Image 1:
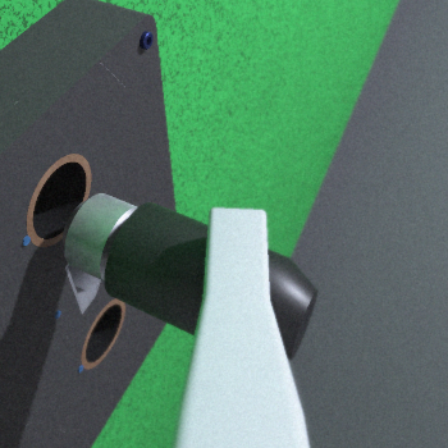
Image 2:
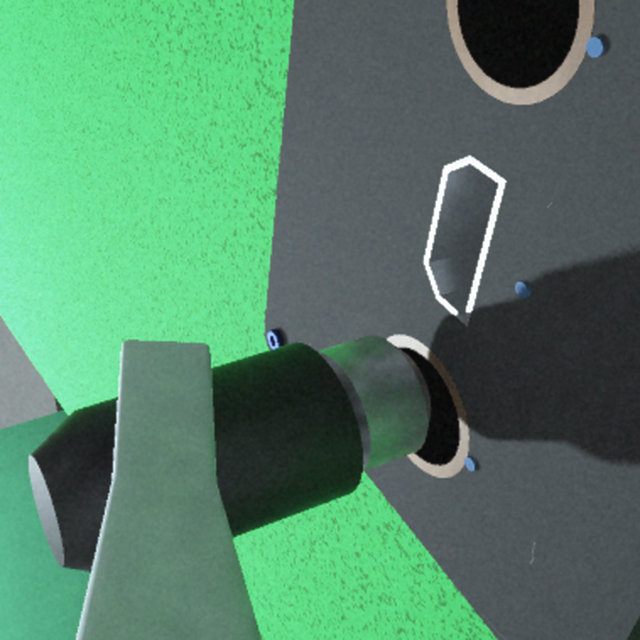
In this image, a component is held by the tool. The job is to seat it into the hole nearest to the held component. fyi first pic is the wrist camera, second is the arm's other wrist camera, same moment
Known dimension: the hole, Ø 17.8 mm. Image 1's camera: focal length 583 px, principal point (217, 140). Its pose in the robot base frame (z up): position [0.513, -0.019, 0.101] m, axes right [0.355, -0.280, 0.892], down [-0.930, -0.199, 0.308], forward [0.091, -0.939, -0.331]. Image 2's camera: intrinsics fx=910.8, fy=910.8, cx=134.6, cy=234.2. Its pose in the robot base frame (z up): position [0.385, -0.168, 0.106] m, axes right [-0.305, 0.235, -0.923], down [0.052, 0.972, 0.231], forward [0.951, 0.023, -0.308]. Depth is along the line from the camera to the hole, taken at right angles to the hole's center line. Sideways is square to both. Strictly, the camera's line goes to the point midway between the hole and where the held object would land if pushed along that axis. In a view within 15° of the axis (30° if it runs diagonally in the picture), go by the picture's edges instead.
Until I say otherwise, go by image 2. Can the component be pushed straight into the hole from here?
Not yet. Move the component 3 mm down in the image and 5 mm away from the camera. Then slide it straight in.
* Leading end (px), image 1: (80, 225)
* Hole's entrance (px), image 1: (61, 200)
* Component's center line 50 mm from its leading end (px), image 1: (291, 318)
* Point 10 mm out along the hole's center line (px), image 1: (99, 216)
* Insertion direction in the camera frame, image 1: [-0.89, -0.31, 0.33]
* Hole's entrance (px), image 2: (418, 405)
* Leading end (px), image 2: (403, 388)
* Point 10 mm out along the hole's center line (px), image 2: (360, 425)
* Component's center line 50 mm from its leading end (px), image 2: (65, 503)
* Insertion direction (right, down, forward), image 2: [0.92, -0.23, 0.31]
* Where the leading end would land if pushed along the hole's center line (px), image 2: (428, 380)
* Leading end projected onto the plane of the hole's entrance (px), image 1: (64, 218)

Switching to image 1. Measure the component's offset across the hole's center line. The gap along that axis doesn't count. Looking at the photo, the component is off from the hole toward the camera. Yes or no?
No
